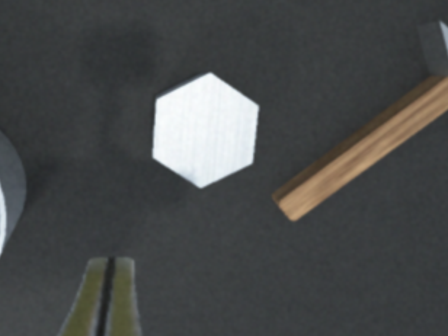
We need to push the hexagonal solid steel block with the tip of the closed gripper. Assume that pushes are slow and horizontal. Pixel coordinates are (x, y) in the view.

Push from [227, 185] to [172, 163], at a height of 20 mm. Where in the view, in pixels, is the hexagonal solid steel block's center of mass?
[201, 127]

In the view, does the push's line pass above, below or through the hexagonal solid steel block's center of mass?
Below it

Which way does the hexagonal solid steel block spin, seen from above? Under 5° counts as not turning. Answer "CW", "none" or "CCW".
CW
